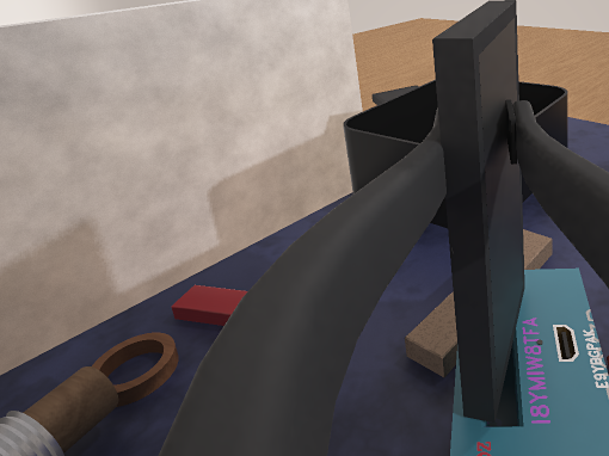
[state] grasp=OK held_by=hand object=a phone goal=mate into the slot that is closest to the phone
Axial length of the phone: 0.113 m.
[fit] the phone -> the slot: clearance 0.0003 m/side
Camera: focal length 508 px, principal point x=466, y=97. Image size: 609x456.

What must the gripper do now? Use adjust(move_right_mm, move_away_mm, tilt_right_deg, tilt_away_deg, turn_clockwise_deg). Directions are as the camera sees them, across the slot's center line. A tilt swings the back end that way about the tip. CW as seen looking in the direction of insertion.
adjust(0.2, 0.0, 0, 0, -13)
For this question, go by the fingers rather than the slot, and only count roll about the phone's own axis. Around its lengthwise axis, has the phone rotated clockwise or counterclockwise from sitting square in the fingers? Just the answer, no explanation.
Clockwise
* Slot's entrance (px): x=499, y=343
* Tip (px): x=498, y=343
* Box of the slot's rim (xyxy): [484, 285, 519, 423]
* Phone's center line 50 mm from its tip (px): x=492, y=216
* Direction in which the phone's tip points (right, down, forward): [0.06, 0.95, 0.31]
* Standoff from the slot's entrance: 0.2 mm
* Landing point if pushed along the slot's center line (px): x=498, y=343
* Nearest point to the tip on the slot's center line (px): x=499, y=343
